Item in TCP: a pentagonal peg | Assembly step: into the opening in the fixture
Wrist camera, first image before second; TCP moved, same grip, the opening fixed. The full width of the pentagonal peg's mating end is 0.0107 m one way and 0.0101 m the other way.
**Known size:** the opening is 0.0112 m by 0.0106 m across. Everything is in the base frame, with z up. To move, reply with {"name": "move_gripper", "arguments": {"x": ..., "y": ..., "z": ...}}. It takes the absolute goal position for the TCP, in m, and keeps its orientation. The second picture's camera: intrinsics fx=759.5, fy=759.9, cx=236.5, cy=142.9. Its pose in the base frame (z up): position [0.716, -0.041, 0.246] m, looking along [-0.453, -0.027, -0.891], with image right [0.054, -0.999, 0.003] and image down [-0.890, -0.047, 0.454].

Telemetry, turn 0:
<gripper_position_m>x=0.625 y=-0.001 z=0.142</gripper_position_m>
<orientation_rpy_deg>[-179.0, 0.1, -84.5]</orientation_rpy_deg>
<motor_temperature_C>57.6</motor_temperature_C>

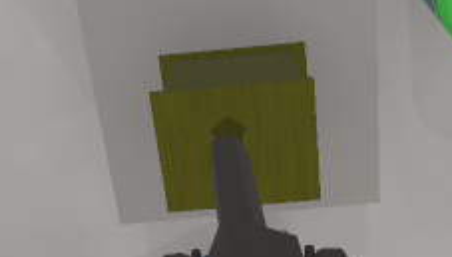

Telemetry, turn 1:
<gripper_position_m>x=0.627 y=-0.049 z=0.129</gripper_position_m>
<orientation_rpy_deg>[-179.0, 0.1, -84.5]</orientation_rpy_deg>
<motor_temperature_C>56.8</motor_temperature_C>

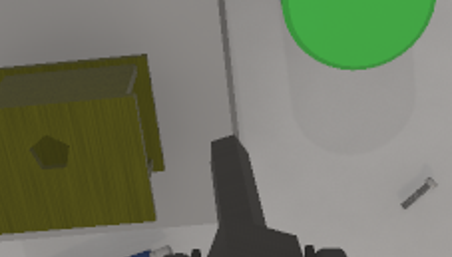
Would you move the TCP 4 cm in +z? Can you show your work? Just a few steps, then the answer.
Now at x=0.627 y=-0.049 z=0.129
Move by x=0.000 y=0.000 z=0.040
x: 0.627 + 0.000 = 0.627
y: -0.049 + 0.000 = -0.049
z: 0.129 + 0.040 = 0.169
Answer: {"name": "move_gripper", "arguments": {"x": 0.627, "y": -0.049, "z": 0.169}}
